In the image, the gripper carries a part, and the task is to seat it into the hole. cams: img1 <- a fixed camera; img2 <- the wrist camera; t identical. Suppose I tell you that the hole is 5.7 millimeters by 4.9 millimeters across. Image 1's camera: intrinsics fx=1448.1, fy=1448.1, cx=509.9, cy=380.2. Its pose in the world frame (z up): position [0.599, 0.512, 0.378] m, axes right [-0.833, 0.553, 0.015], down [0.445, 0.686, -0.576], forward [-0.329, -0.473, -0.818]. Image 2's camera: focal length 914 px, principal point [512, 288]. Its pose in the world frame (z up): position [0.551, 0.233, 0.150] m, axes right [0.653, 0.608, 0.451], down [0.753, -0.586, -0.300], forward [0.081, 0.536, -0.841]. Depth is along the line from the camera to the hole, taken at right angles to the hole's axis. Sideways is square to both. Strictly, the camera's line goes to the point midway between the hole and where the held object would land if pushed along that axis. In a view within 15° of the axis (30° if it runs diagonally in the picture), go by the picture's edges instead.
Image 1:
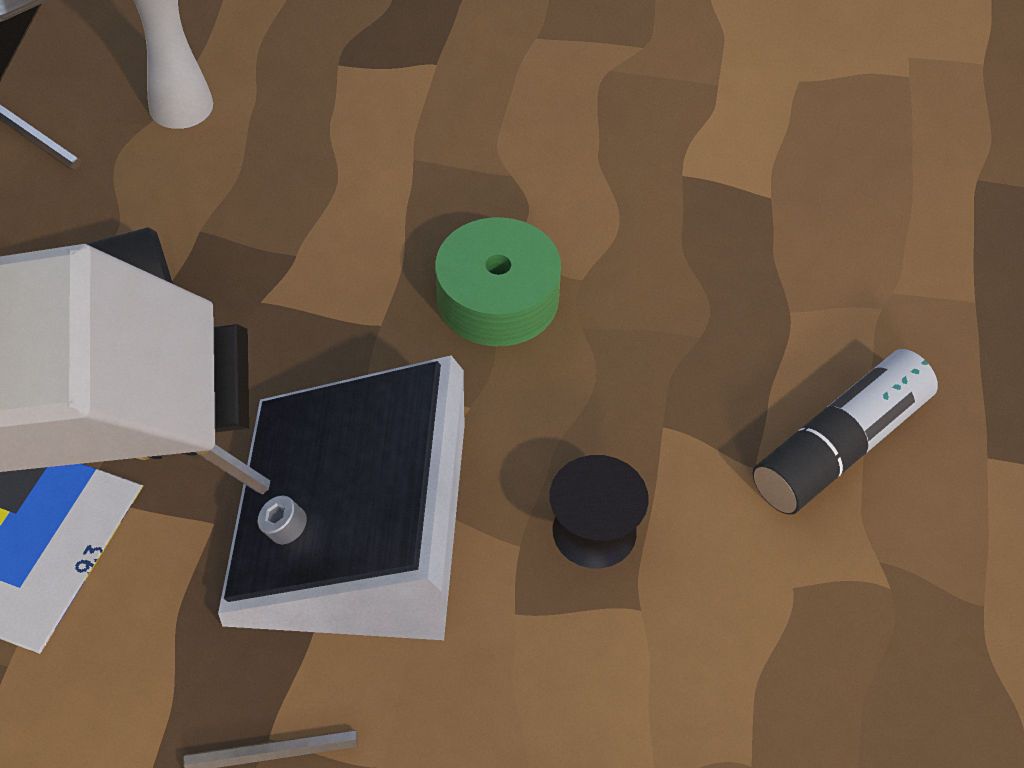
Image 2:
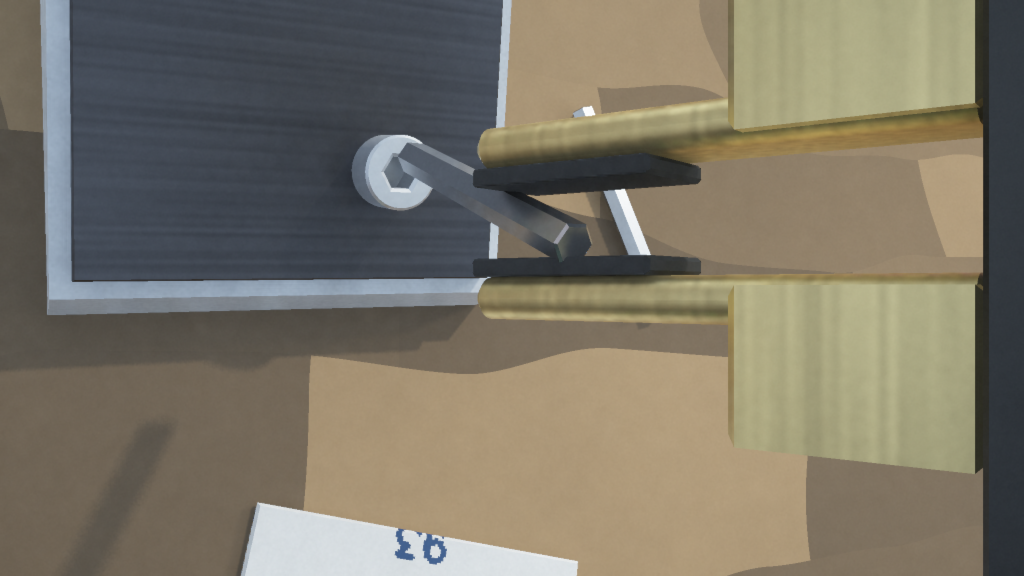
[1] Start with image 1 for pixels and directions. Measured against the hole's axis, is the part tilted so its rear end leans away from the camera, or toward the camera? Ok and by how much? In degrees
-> away, 7 deg
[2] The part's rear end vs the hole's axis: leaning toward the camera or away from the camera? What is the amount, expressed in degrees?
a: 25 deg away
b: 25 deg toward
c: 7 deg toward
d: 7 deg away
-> d
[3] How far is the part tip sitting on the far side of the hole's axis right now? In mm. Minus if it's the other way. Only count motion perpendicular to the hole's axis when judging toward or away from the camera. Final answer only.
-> -0.3
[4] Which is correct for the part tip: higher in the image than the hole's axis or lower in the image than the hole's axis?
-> higher
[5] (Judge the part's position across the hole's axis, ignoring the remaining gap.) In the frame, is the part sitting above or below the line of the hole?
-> Above
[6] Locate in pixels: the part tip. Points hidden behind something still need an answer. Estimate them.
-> [264, 487]
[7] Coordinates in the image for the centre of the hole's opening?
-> [275, 513]
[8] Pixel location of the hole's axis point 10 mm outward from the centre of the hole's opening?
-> [255, 496]
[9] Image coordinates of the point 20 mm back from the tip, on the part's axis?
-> [212, 453]
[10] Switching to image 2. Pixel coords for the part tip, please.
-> [412, 157]
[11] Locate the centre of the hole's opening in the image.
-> [402, 173]
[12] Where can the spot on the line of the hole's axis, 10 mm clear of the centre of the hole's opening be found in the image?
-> [426, 175]
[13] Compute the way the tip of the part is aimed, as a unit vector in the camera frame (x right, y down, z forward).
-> [-0.46, -0.32, 0.83]
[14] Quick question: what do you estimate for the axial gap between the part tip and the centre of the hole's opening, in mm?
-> 10.0 mm
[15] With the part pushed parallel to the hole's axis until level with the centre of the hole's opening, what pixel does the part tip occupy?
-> [388, 155]
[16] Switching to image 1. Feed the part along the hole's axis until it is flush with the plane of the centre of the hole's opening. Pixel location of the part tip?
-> [284, 504]
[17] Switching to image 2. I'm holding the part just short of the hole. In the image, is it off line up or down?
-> up
